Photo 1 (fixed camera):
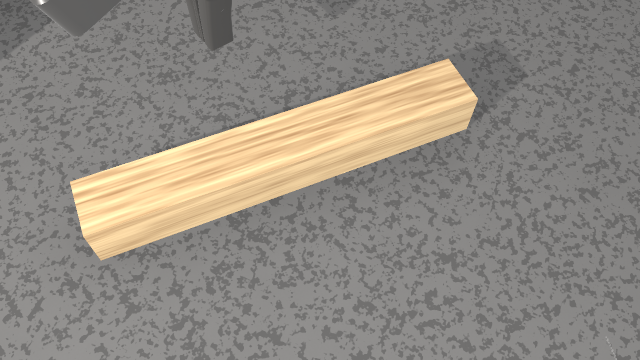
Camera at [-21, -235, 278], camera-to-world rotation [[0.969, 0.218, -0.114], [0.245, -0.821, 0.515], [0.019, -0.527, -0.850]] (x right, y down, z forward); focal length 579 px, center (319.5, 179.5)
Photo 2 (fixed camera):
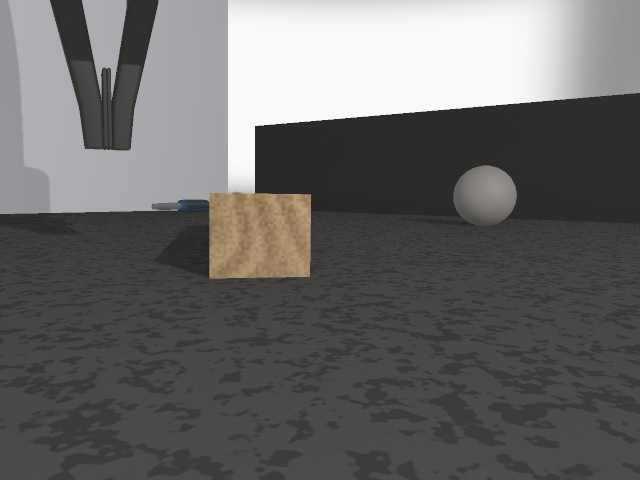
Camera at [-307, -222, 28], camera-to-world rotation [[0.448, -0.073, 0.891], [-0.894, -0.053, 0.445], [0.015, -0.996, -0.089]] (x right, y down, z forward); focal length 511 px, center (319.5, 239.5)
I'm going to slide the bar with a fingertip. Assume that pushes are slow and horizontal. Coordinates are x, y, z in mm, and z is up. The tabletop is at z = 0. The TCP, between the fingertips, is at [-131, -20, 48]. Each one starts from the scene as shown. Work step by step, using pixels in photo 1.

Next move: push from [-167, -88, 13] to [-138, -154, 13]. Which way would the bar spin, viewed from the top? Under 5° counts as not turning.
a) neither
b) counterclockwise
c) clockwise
Center of mass: [285, 152]
Path: [118, 156] to [115, 279]
Looking along the push, its line passes 91 mm right of the center of mass.
Pushing on the right turns it counterclockwise.
Answer: b

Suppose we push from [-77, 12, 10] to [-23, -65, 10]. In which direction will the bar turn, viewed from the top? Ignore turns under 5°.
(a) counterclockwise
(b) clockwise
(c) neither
Center of mass: [285, 152]
Path: [321, 61] to [384, 181]
Looking along the push, its line passes 45 mm left of the center of mass.
Pushing on the left turns it clockwise.
Answer: b

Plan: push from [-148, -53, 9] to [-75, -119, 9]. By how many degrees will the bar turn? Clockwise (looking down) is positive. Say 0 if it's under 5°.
Center of mass: [285, 152]
Path: [175, 119] to [262, 249]
Looking along the push, its line passes 40 mm right of the center of mass.
Pushing on the right turns it counterclockwise.
Answer: -37

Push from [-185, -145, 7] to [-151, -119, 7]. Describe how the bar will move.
Center of mass: [285, 152]
Path: [40, 245] to [124, 216]
The line of the push goes through the center of mass.
That leaves almost no lever to turn it.
Answer: It slides along with almost no turn.

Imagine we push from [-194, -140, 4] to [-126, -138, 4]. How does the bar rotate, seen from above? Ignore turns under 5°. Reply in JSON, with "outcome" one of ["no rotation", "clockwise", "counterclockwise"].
Center of mass: [285, 152]
Path: [31, 234] to [155, 262]
Looking along the push, its line passes 74 mm right of the center of mass.
Pushing on the right turns it counterclockwise.
Answer: {"outcome": "counterclockwise"}

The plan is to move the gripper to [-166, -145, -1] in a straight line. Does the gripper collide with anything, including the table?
Path of the gripper's tip: [213, 35] to [80, 260]
Height above the table: 48 mm to -1 mm
After 69 mm, a finger hits the bar at [147, 157].
Answer: Yes.

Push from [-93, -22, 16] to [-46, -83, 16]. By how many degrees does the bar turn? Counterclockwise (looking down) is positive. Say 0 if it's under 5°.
Center of mass: [285, 152]
Path: [280, 90] to [335, 196]
Looking along the push, its line passes 13 mm left of the center of mass.
Pushing on the left turns it clockwise.
Answer: -32

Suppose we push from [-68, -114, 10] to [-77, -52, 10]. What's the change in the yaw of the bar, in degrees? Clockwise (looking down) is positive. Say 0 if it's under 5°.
Center of mass: [285, 152]
Path: [278, 242] to [293, 142]
Looking along the push, its line passes 3 mm right of the center of mass.
That leaves almost no lever to turn it.
Answer: 0
